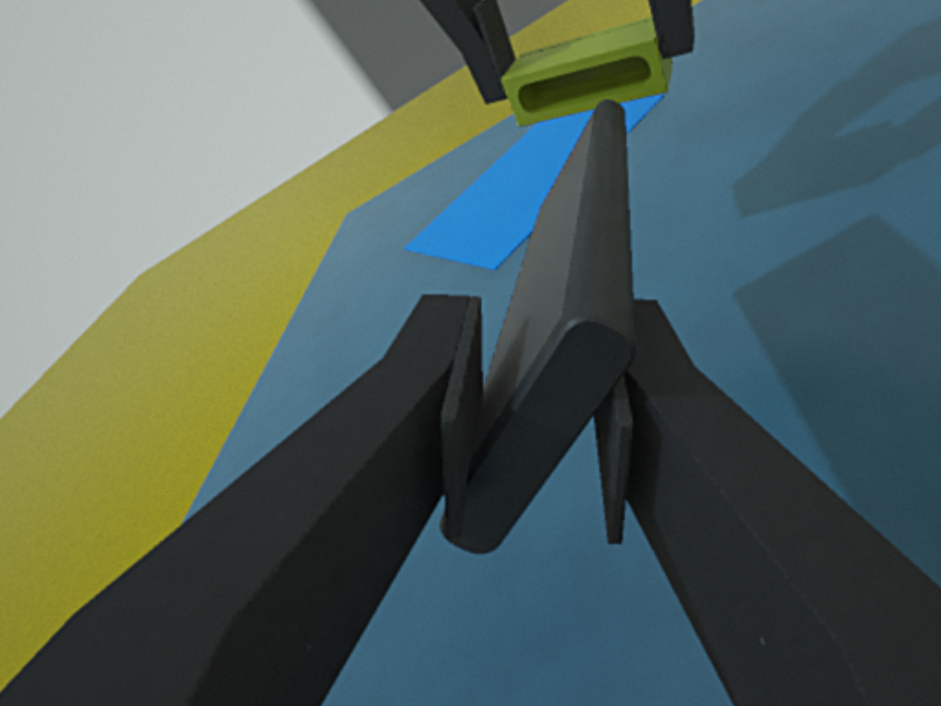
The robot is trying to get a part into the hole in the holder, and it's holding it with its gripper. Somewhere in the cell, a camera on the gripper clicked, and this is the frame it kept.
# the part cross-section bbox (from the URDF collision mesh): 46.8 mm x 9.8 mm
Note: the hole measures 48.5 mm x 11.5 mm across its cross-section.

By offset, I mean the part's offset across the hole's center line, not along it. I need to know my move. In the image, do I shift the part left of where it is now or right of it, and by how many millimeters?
Left of it, 10.0 mm
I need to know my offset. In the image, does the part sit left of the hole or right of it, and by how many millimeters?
Right of it, 10.0 mm
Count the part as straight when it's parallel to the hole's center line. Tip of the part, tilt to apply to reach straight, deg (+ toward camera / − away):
12°
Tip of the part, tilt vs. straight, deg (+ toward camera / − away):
-12°
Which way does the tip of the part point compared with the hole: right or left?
Left
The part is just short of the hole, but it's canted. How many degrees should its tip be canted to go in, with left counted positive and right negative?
-2°
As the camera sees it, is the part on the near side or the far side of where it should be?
the far side
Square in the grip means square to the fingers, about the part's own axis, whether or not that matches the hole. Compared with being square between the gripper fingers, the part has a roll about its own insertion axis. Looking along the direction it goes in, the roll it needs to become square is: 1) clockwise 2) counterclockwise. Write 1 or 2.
2
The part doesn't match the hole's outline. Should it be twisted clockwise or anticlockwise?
clockwise
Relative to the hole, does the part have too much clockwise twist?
No.
